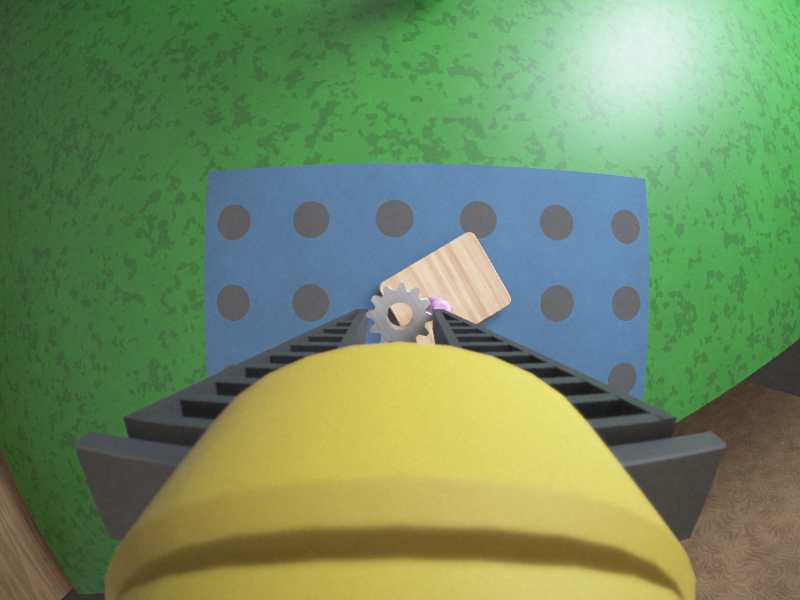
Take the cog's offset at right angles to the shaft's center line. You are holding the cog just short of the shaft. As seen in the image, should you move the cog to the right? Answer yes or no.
Yes
